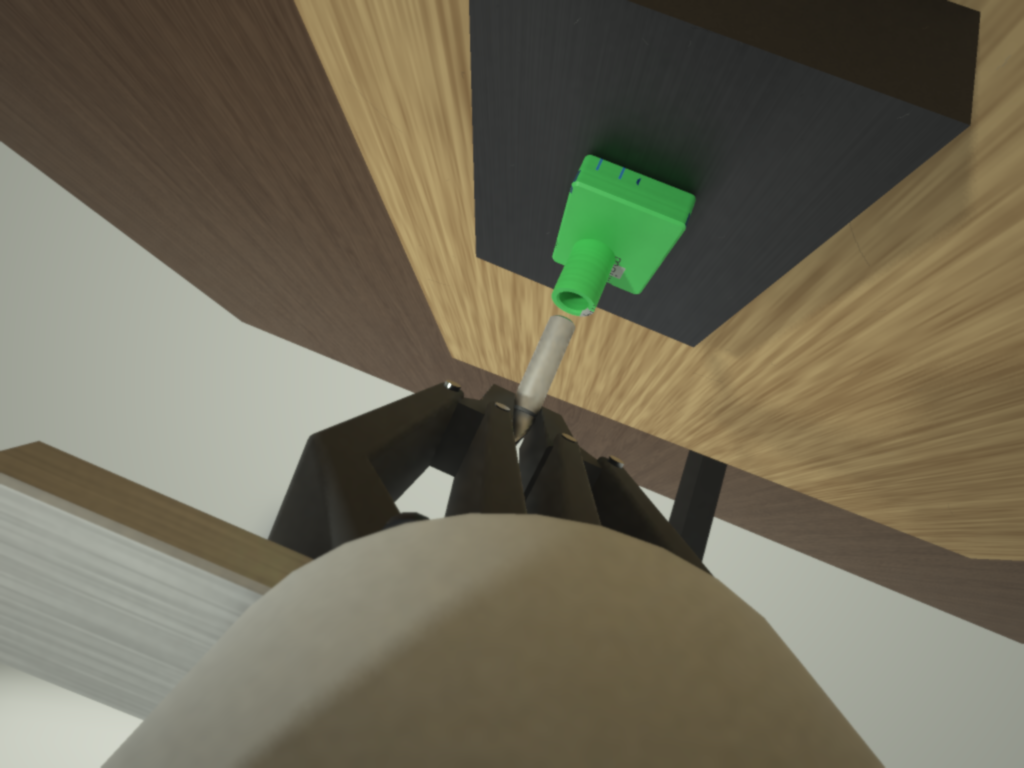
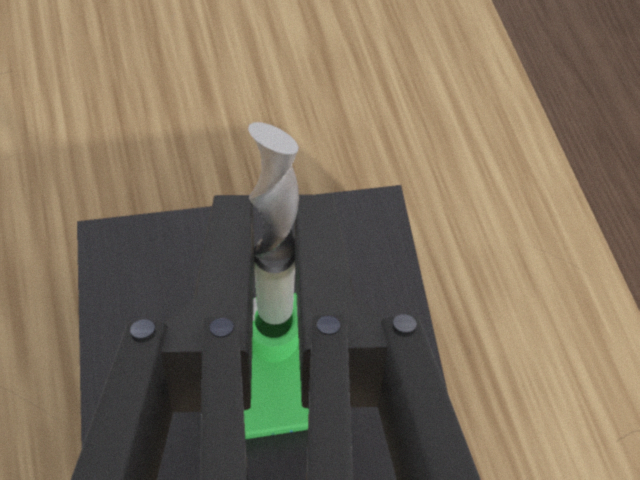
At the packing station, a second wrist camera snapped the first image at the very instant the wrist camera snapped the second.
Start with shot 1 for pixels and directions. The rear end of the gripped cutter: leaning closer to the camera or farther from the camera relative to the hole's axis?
Farther
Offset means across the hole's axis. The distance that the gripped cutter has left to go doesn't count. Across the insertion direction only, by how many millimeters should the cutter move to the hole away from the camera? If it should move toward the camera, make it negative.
-0.8 mm
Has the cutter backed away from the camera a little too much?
Yes
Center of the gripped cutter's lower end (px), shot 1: (563, 320)
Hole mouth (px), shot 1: (572, 302)
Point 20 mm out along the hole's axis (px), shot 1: (554, 343)
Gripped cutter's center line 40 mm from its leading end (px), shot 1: (523, 410)
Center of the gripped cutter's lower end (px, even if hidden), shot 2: (275, 308)
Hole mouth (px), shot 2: (273, 318)
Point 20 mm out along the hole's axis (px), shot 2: (273, 301)
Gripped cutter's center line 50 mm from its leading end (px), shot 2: (274, 236)
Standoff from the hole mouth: 8.9 mm
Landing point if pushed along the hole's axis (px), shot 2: (275, 316)
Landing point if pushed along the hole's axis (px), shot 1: (571, 303)
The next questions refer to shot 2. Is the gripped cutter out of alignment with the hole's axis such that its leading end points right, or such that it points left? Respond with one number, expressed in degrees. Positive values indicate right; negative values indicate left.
1
